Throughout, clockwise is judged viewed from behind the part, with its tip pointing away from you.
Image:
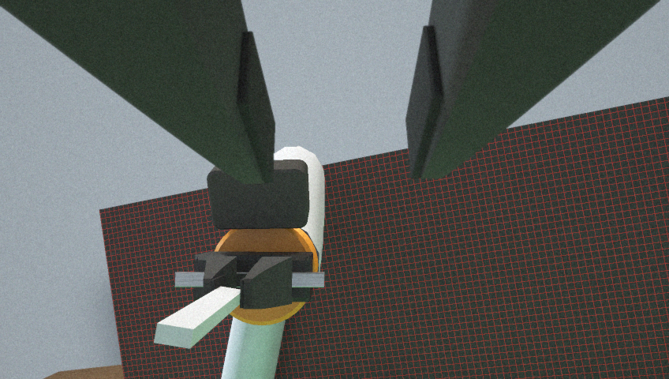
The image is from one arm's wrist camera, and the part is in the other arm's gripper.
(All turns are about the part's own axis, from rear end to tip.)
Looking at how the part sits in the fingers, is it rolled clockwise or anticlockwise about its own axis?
anticlockwise
